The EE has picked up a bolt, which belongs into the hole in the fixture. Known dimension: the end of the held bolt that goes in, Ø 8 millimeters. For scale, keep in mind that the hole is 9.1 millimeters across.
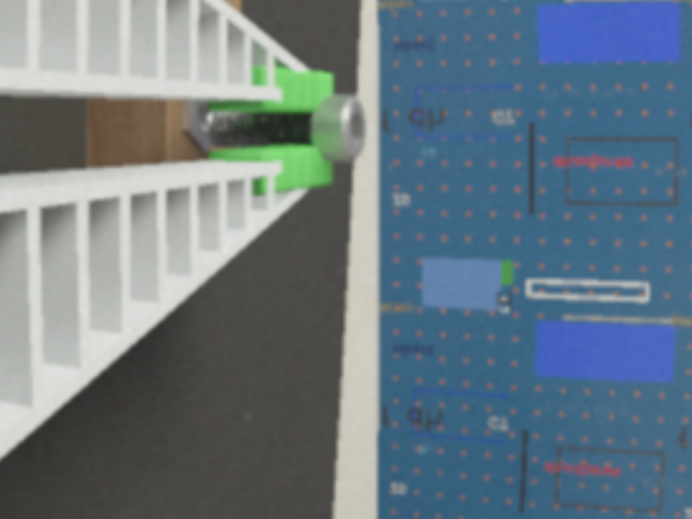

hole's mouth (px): [207, 107]
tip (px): [215, 128]
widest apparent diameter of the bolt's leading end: 39 px
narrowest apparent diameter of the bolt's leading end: 18 px
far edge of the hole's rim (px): [217, 108]
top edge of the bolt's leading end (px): [215, 108]
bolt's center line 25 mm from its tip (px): [333, 128]
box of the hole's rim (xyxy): [196, 85, 217, 130]
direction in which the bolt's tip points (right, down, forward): [-0.92, 0.00, 0.39]
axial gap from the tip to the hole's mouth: 2.8 mm
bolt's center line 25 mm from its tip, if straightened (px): [333, 128]
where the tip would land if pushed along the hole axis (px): [202, 128]
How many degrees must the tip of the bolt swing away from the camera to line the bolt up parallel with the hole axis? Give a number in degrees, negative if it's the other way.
0.0
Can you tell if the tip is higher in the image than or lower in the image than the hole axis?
lower
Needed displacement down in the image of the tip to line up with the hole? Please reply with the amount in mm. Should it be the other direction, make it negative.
-4.1
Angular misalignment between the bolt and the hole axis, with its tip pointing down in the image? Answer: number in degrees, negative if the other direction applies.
0.0
